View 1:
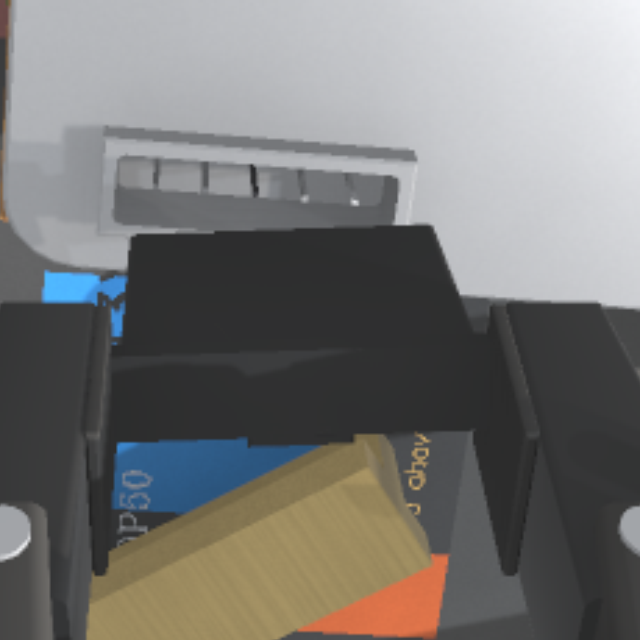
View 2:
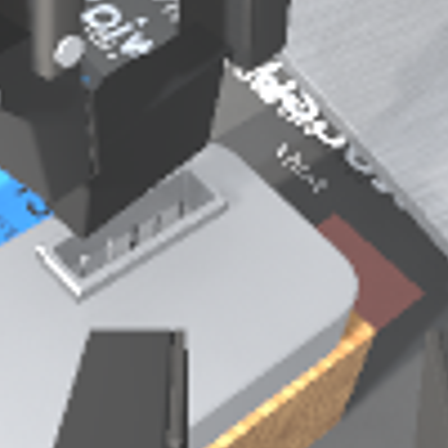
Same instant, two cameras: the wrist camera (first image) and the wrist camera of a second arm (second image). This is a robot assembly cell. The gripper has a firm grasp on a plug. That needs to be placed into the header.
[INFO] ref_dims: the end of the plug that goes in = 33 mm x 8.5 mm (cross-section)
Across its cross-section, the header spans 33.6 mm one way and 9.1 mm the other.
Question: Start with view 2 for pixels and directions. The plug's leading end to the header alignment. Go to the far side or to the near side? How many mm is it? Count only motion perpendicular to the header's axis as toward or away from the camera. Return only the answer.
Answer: 2 mm to the far side
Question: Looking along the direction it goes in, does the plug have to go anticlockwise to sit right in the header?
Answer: No
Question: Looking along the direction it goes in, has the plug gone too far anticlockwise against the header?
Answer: Yes
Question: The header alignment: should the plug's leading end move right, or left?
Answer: Right
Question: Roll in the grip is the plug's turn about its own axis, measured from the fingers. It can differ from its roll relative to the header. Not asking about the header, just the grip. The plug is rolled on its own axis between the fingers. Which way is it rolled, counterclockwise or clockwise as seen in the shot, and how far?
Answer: Counterclockwise, 2°
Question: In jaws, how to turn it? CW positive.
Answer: +2°
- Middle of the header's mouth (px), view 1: (255, 200)
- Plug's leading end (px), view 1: (282, 263)
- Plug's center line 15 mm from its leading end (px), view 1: (292, 333)
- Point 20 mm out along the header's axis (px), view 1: (263, 284)
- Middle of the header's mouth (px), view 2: (136, 222)
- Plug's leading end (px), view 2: (132, 177)
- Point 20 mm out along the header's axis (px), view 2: (145, 154)
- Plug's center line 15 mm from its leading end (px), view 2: (140, 124)
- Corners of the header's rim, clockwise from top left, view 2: (50, 248), (187, 168), (217, 197), (79, 281)
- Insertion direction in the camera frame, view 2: [-0.13, 0.69, 0.71]
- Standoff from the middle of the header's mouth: 15 mm
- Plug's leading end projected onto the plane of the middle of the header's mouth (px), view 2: (126, 227)
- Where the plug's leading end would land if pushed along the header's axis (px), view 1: (275, 203)
